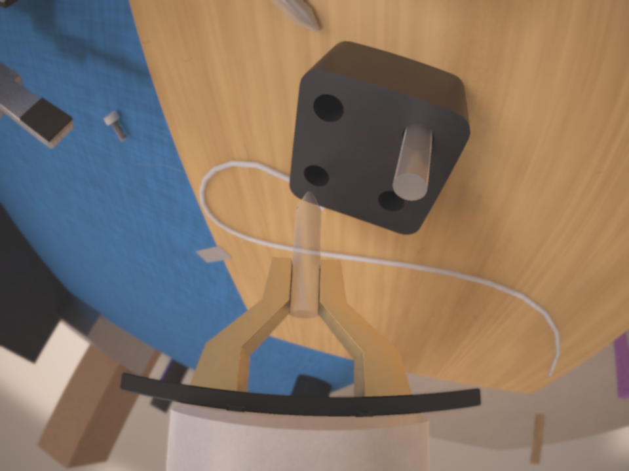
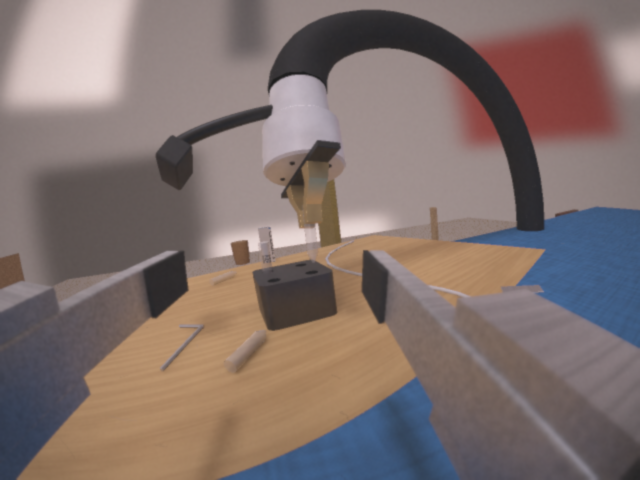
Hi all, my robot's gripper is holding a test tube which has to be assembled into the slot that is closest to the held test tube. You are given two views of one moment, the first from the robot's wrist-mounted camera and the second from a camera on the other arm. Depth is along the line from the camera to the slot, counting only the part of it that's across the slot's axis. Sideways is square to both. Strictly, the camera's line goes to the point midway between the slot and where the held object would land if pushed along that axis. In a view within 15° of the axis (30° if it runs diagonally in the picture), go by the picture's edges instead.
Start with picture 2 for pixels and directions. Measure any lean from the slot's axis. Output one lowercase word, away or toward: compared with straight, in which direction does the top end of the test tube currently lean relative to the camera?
away

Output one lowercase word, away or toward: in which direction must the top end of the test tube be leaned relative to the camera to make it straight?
toward

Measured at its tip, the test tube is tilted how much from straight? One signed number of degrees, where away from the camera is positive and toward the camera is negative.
-19°

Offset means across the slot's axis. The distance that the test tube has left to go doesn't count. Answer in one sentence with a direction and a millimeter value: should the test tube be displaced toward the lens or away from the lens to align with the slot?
It should be displaced 1 mm toward the lens.

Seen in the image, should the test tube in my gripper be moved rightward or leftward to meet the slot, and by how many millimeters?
Leftward, 3 mm
